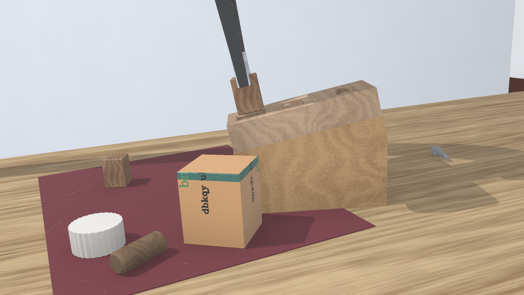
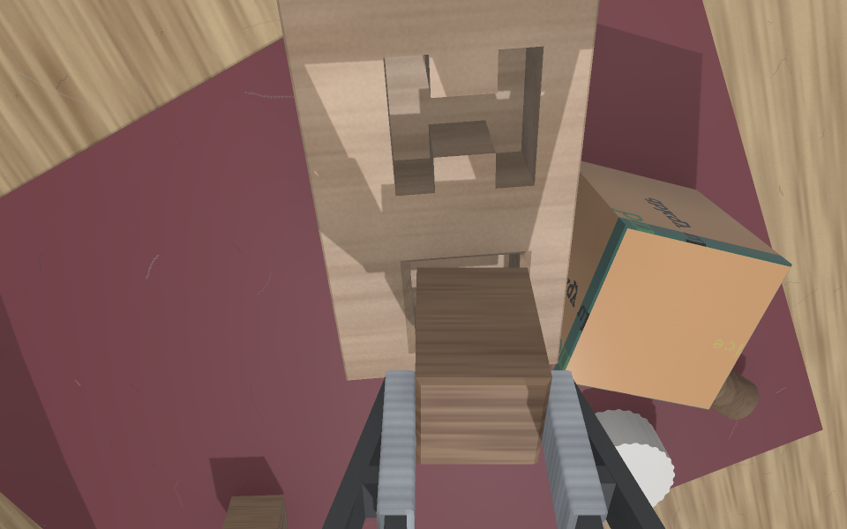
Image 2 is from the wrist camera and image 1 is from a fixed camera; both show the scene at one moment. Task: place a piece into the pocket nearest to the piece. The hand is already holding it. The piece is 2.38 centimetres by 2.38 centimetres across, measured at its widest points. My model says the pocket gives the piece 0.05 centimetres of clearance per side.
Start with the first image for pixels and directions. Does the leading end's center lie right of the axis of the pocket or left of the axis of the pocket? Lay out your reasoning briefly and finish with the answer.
Leading end at (251, 111), pocket at (250, 114)
Gap along the axis ≈ 2.7 mm
Pushed straight in, it lands at (252, 114)
Its miss has a component of 1.8 px right
Scale that way ≈ 1.06 px/mm
Offset = 1.8 / 1.06 = 1.7 mm
=> right

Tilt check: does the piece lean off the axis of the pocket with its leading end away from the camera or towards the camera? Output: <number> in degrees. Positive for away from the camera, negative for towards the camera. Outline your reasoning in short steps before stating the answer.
If it were straight, the piece would be seen about 80° from end-on
It's seen about 83° from end-on
Its back end leans 83 - 80 = 3° away from the camera, so its leading end points towards the camera
=> -3

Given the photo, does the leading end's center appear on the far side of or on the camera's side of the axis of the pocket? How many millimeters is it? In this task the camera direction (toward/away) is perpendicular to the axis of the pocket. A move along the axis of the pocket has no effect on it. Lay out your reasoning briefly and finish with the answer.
The first image: leading end at (251, 111), pocket at (250, 114)
The second image: leading end at (469, 307), pocket at (466, 305)
Let g be the gap along the axis, d the offset away from the first image's camera, and s the offset to the right in the first image
s ≈ 1.7 mm
In the first image it looks 2.6 mm out along the axis: 0.98 g + 0.19 d = 2.6
In the second image it looks 0.6 mm across the axis (right is positive): -1.0 d + 0.09 s = 0.6
Solving: g = 2.7 mm, d = -0.4 mm
=> camera's side, 0.4 mm

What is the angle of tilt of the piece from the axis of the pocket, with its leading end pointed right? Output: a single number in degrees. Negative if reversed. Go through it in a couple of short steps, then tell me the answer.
Leading end at (251, 111)
20 mm back along its center line: (246, 90)
If it were straight, that would be at (246, 90)
The difference has a component of 0.7 px right
At about 1.07 px/mm, that's 0.7 / 1.07 = 0.7 mm
Its back end leans asin(0.7 / 20) = 2° that way, so its leading end points left
=> -2

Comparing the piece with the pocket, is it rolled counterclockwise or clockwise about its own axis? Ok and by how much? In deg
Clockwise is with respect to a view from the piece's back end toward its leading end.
clockwise, 3 degrees

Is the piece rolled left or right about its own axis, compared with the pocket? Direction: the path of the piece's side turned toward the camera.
left

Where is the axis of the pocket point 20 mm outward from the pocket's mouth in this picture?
(245, 94)

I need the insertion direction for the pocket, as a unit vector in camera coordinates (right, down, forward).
[0.24, 0.93, 0.26]

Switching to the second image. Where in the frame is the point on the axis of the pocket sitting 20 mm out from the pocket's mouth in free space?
(477, 369)

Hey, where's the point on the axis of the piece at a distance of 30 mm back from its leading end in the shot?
(478, 409)

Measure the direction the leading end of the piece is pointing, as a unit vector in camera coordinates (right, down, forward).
[0.00, -0.59, 0.81]

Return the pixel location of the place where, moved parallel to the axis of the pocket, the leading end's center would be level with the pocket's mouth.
(468, 299)

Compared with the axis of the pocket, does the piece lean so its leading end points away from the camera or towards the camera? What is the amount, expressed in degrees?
away, 2 degrees

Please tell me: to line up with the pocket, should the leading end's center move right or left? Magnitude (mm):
left, 0.6 mm

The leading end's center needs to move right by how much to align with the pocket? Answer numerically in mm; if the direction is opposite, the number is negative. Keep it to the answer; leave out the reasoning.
-0.6
